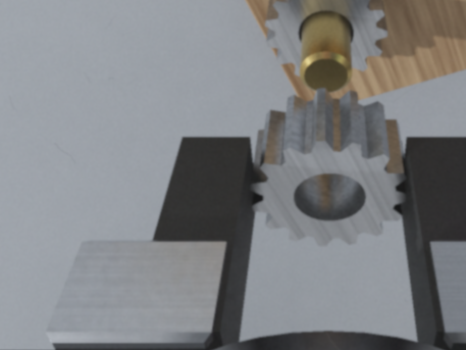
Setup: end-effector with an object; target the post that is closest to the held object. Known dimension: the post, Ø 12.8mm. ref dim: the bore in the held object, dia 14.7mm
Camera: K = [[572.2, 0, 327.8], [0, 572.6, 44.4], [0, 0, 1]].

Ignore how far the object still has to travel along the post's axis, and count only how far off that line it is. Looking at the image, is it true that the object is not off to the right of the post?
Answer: No

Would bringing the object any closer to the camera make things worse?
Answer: No
